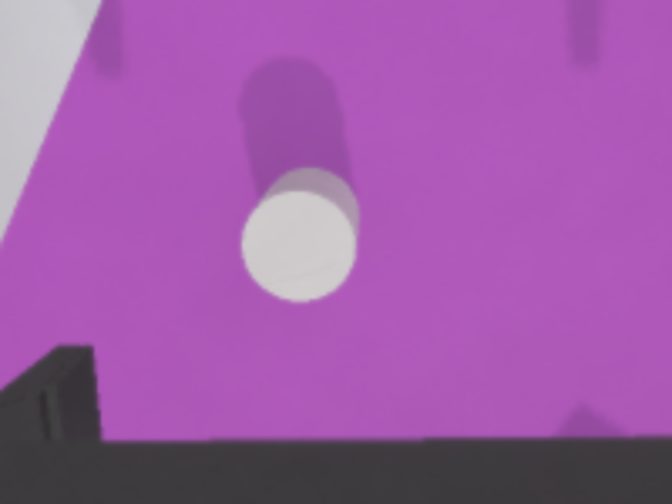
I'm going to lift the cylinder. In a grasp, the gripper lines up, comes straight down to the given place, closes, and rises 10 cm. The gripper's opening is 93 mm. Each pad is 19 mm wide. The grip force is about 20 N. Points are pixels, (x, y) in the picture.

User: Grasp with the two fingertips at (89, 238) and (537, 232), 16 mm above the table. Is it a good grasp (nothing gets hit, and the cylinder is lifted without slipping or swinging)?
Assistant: Yes
